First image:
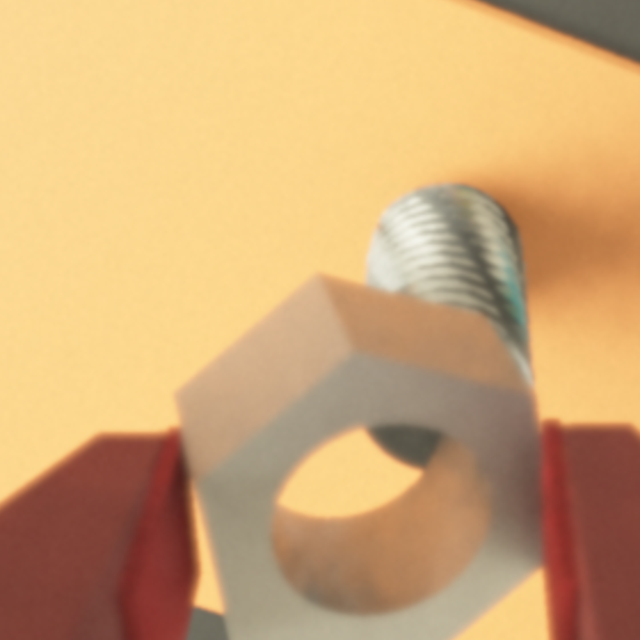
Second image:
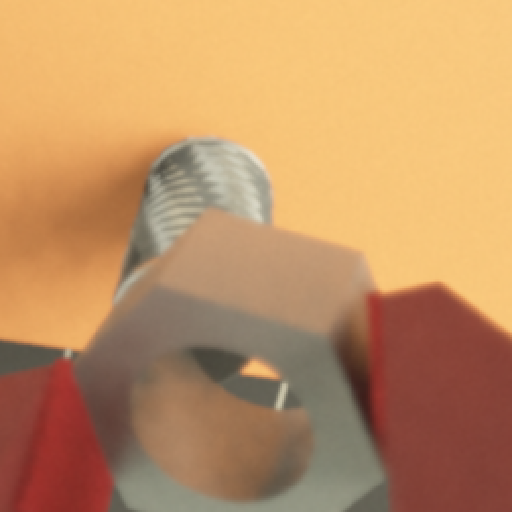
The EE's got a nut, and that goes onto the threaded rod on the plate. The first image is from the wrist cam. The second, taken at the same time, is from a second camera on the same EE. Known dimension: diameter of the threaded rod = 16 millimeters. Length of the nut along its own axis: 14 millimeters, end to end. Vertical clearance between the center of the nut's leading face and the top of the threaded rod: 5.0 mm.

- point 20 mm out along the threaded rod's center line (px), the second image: [168, 448]
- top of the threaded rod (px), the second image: [188, 325]
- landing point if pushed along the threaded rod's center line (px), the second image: [267, 311]
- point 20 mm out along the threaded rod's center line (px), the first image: [442, 539]
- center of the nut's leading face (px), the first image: [345, 429]
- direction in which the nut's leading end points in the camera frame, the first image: [-0.27, -0.38, 0.89]
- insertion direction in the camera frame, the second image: [0.01, -0.39, 0.92]

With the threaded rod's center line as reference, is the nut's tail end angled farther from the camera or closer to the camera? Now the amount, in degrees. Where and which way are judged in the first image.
closer, 1.3 degrees
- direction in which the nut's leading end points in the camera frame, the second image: [0.27, -0.44, 0.86]

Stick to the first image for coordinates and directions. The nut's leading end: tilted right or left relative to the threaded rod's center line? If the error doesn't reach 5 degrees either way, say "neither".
left

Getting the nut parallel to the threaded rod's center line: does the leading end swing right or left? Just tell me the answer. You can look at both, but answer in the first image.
right
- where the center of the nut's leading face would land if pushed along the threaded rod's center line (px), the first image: [348, 398]
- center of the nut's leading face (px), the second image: [266, 338]
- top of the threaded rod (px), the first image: [444, 400]
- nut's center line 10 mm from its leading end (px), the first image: [372, 495]

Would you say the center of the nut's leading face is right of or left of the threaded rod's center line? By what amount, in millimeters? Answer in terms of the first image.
left, 8.1 mm

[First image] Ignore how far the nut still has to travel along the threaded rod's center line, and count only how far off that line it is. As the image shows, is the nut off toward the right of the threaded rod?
No
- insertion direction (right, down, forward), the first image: [0.01, -0.39, 0.92]
